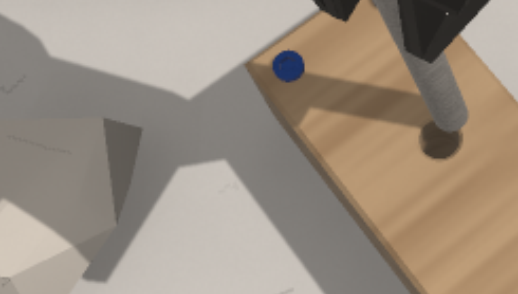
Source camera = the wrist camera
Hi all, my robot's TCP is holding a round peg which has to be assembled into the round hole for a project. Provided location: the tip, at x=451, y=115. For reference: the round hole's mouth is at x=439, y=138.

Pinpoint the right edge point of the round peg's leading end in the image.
x=468, y=113

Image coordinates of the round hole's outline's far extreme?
x=437, y=118

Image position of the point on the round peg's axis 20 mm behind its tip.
x=428, y=66

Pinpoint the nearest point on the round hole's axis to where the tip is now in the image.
x=439, y=137

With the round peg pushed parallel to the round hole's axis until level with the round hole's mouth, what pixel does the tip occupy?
x=451, y=116

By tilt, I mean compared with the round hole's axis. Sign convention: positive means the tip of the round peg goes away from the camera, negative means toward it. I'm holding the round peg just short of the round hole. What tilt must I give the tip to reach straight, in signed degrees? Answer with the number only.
4

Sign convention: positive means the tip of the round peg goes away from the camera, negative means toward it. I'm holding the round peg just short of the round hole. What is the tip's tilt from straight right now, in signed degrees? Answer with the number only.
-4

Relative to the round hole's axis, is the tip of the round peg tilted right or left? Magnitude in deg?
Right, 8°

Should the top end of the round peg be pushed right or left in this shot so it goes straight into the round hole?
Right.

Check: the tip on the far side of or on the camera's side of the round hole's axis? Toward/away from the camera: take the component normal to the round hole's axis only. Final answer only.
Far side

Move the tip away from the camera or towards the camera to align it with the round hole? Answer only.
Towards

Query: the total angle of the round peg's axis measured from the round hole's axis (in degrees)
9°
